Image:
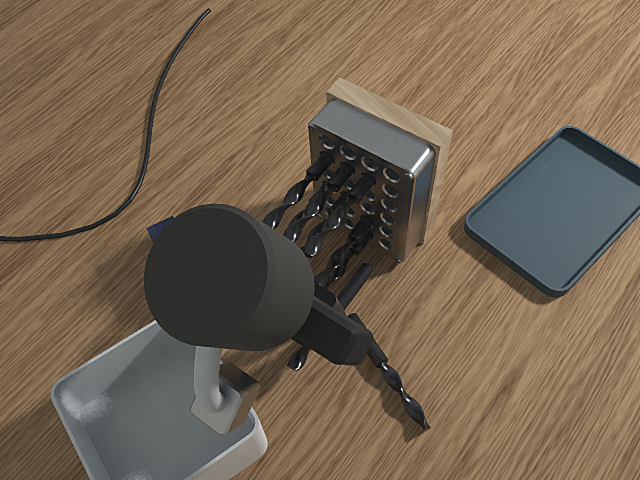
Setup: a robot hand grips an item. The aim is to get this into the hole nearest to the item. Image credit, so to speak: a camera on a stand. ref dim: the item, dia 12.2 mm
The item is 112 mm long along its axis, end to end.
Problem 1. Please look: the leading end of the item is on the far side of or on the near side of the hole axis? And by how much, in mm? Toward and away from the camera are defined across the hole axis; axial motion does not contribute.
0.1 mm to the far side
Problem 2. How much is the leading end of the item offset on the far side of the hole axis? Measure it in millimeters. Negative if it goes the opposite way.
+0.1
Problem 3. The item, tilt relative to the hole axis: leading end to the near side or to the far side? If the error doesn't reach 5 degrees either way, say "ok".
ok
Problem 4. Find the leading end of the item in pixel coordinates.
[368, 266]
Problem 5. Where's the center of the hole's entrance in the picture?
[385, 244]
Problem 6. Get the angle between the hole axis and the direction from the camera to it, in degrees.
63
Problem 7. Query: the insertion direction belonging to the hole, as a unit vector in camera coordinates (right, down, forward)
[0.58, -0.70, 0.42]
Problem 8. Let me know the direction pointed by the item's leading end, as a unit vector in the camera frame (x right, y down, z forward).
[0.58, -0.70, 0.42]
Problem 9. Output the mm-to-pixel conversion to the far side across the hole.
0.5
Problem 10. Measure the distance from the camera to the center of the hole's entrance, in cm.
58.3 cm
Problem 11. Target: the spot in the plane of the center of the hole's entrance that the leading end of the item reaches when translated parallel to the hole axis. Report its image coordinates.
[385, 244]
